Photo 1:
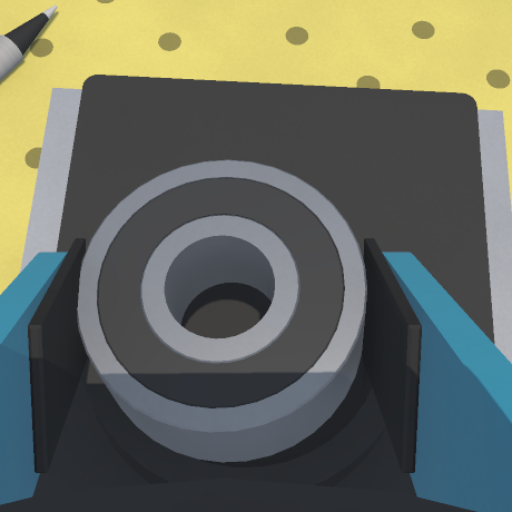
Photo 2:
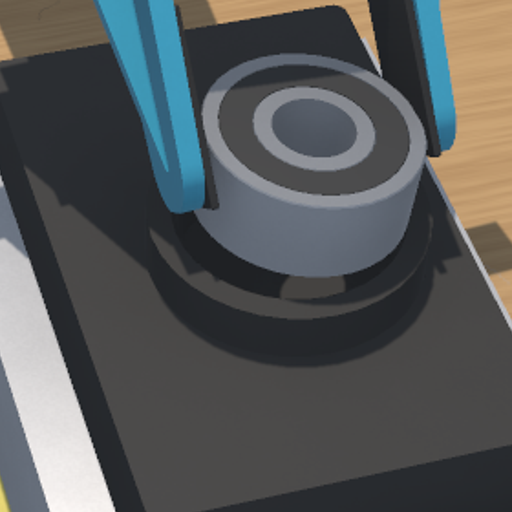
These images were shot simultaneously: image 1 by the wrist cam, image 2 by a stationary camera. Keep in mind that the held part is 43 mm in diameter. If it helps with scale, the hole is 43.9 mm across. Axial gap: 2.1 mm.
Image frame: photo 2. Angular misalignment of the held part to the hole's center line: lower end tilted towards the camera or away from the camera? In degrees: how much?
Towards, 3°
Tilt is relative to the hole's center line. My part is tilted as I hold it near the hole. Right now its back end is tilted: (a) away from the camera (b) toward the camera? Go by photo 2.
a
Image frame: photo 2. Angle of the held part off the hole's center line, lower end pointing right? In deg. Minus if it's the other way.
-5
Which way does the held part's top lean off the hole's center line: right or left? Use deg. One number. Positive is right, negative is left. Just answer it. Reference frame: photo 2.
+5
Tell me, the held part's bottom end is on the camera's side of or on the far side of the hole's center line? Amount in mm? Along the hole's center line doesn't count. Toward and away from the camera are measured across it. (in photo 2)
Far side, 2.0 mm
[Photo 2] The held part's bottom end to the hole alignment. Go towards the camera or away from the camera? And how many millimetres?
Towards, 2.0 mm
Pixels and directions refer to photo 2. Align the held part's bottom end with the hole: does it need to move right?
No
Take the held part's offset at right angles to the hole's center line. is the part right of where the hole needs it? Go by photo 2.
yes
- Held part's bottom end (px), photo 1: (230, 328)
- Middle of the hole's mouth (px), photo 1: (243, 327)
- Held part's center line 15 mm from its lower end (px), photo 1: (221, 293)
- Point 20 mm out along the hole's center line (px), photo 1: (246, 278)
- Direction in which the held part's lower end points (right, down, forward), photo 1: [0.09, 0.47, 0.88]
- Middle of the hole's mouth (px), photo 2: (289, 210)
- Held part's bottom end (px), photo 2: (298, 196)
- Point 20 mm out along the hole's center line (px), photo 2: (297, 136)
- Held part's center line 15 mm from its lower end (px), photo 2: (311, 139)
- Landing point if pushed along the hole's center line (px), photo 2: (297, 204)
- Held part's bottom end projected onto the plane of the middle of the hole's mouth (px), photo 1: (230, 333)
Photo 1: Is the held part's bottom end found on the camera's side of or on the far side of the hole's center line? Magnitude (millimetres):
Camera's side, 1.2 mm
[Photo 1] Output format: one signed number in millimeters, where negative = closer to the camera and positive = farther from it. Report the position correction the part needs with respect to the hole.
1.2
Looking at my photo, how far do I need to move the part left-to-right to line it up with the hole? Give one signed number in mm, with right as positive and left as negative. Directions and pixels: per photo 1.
+2.2 mm
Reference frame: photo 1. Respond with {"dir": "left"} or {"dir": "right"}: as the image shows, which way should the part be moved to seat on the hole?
{"dir": "right"}
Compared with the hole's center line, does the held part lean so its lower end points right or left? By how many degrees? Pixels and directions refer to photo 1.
Right, 5°
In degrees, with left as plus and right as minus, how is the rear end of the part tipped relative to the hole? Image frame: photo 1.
+5°
